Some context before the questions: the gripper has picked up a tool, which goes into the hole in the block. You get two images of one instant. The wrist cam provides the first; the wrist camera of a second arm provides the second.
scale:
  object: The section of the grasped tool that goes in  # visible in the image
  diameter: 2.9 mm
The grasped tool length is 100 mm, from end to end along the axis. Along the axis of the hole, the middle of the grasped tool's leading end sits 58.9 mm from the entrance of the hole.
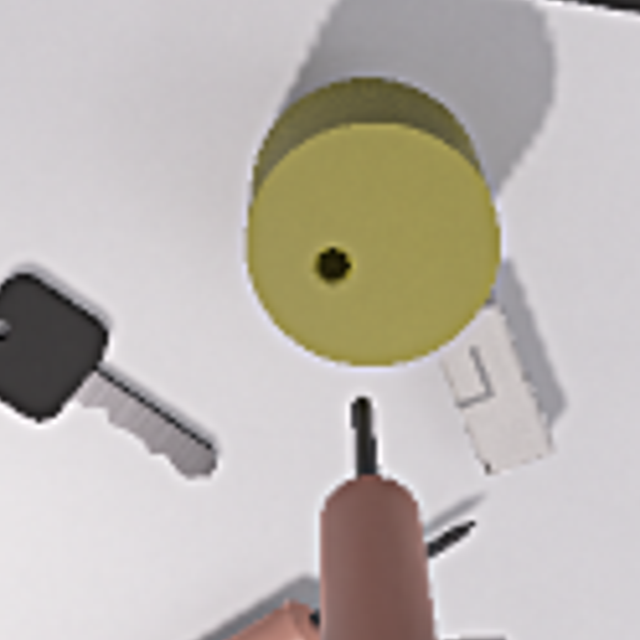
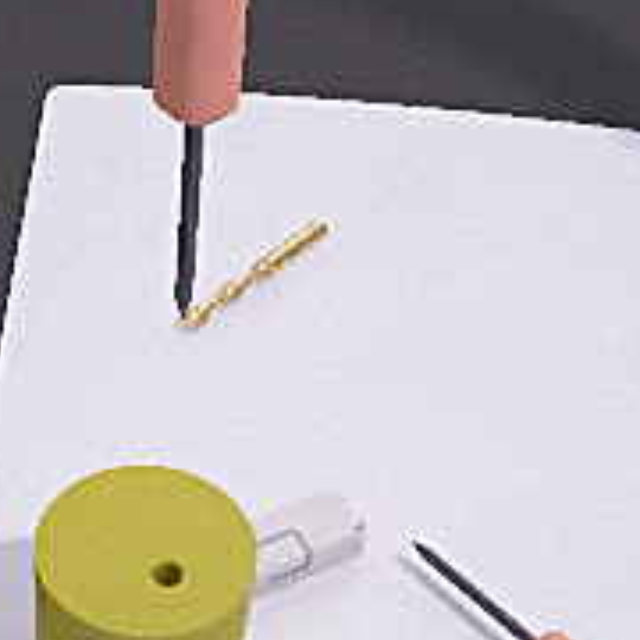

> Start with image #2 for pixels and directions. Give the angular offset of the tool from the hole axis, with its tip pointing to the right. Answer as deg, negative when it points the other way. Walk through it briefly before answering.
Tip at (182, 318)
50 mm back along its center line: (199, 33)
If it were straight, that would be at (199, 33)
The difference has a component of 0.0 px to the left
At about 7.52 px/mm, that's 0.0 / 7.52 = 0.0 mm
Its rear end leans asin(0.0 / 50) = 0° that way
Answer: 0
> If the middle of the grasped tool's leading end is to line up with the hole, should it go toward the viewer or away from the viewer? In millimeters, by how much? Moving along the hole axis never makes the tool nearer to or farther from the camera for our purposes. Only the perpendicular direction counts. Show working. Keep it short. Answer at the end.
Image #2: tip at (182, 318), hole at (167, 572)
Image #1: tip at (360, 395), hole at (333, 266)
Let g be the gap along the axis, d the offset away from image #2's camera, and s the offset to the right in image #2
s ≈ -1.0 mm
In image #2 it looks 39.5 mm out along the axis: 0.63 g + 0.77 d = 39.5
In image #1 it looks 3.0 mm across the axis (right is positive): 0.97 d - 0.23 s = 3.0
Solving: g = 59.2 mm, d = 2.9 mm
Answer: toward, 2.9 mm
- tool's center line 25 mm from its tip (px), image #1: (366, 470)
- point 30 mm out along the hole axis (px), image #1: (335, 326)
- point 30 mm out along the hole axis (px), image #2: (177, 460)
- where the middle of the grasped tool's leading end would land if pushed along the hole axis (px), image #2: (163, 560)
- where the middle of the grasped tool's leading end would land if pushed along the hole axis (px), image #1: (351, 263)
